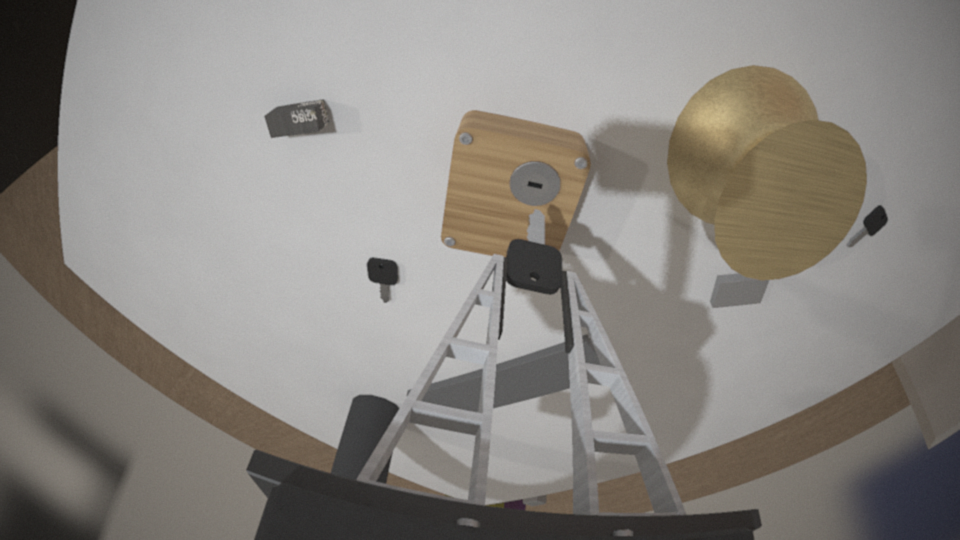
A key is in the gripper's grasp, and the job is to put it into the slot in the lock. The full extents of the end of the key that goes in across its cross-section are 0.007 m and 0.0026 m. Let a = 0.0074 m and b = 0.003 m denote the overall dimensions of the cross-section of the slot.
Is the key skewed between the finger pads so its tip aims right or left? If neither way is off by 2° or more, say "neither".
neither
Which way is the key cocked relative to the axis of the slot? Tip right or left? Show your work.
Tip at [536, 211]
30 mm back along its center line: [534, 262]
If it were straight, that would be at [536, 256]
The difference has a component of 2.8 px left
At about 2.6 px/mm, that's 2.8 / 2.6 = 1.1 mm
Its back end leans asin(1.1 / 30) = 2° that way, so its tip points right
So: right
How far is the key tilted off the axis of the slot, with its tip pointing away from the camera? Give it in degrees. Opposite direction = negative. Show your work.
Tip at [536, 211]
30 mm back along its center line: [534, 262]
If it were straight, that would be at [536, 256]
The difference has a component of 7.2 px away from the camera
At about 1.98 px/mm, that's 7.2 / 1.98 = 3.6 mm
Its back end leans asin(3.6 / 30) = 7° that way, so its tip points towards the camera
So: -7
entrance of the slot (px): [535, 185]
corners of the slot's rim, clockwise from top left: [528, 180], [543, 184], [541, 189], [527, 186]
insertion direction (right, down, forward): [0.10, -0.67, 0.73]
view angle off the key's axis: 41°
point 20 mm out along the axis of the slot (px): [535, 207]
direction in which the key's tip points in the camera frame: [0.12, -0.76, 0.64]
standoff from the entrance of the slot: 25.4 mm
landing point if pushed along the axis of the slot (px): [535, 182]
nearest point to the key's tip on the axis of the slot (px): [535, 214]
